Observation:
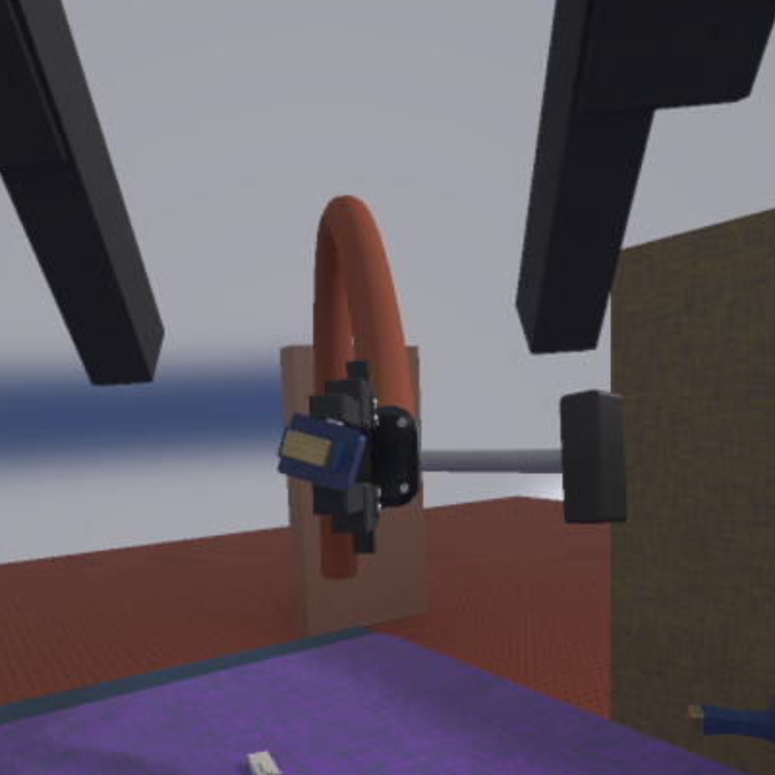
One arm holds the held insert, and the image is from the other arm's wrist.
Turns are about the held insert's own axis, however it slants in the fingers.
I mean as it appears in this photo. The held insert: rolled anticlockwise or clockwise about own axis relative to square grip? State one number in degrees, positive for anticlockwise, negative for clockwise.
-19

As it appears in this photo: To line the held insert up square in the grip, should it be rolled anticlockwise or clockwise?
Anticlockwise

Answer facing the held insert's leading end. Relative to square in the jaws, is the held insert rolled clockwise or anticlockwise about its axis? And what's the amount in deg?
Clockwise, 19°

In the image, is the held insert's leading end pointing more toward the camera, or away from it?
Toward

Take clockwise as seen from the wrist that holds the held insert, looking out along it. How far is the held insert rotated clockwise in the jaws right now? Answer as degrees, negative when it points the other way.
-19
